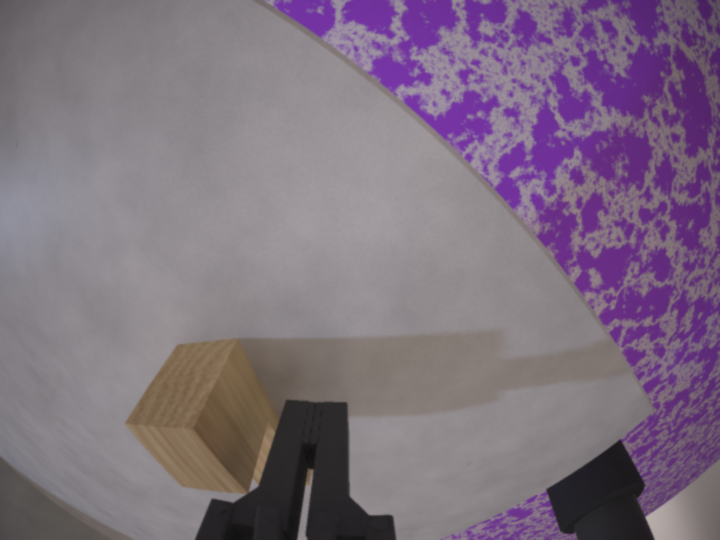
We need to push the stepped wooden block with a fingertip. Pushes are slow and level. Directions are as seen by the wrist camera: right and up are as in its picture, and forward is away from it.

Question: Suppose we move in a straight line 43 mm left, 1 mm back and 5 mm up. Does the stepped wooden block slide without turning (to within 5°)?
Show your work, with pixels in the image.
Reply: The push goes from (318, 416) to (213, 398).
In the image, it goes mostly left.
The center of mass is at (222, 426).
The push's line passes above the center of mass.
Pushing left, above the center of mass, turns it counterclockwise.
Answer: No.
